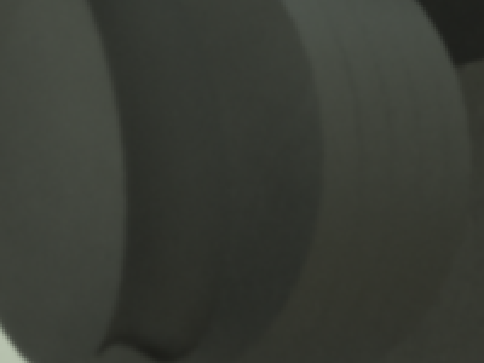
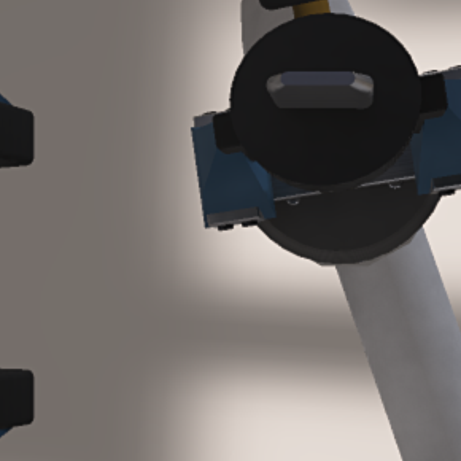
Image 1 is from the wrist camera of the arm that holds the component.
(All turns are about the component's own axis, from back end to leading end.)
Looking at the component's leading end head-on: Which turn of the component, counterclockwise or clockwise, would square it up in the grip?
counterclockwise

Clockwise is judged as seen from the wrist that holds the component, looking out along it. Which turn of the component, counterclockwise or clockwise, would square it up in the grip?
clockwise

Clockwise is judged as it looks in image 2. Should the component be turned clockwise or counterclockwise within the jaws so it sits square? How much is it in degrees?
11° counterclockwise

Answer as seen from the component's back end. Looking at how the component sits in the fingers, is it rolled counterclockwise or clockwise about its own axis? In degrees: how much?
11° counterclockwise
